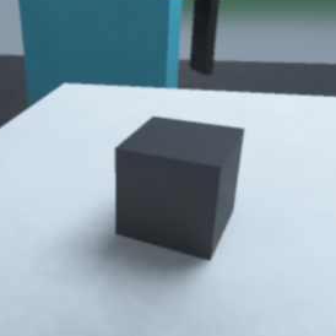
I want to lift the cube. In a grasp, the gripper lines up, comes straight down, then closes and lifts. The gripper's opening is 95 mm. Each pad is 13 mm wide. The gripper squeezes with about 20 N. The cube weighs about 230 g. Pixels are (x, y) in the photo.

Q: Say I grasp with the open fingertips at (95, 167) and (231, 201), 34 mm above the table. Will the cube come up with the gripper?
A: Yes
